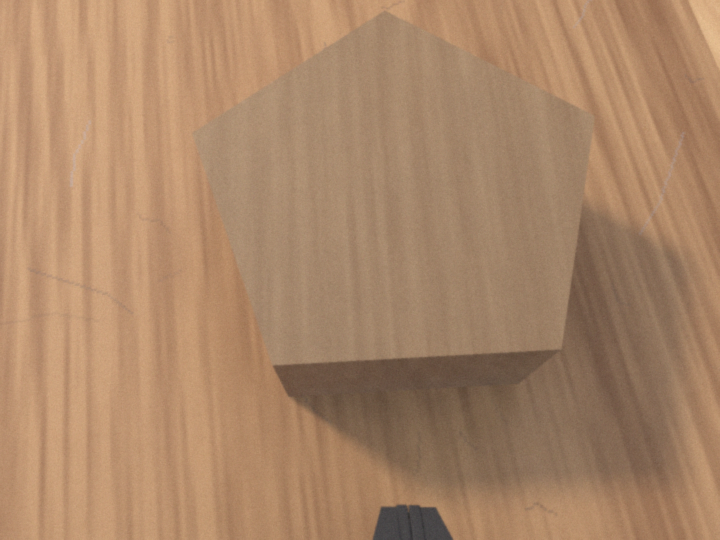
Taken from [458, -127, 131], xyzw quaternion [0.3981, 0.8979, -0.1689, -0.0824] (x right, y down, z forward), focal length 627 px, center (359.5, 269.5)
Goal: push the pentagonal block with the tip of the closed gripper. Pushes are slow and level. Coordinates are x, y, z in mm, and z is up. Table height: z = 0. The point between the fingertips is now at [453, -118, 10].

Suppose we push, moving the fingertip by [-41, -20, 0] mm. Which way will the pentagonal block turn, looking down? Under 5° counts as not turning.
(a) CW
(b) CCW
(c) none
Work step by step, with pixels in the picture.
The push goes from [406, 531] to [464, 299].
In the picture, it goes mostly up.
The center of mass is at [396, 216]. Projected to the push's height, it's at [394, 226].
The push's line passes right of the center of mass.
Pushing up, right of the center of mass, turns it counterclockwise.
Answer: b

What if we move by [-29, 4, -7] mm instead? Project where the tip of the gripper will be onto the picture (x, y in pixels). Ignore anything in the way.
[514, 431]

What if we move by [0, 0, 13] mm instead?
[413, 533]
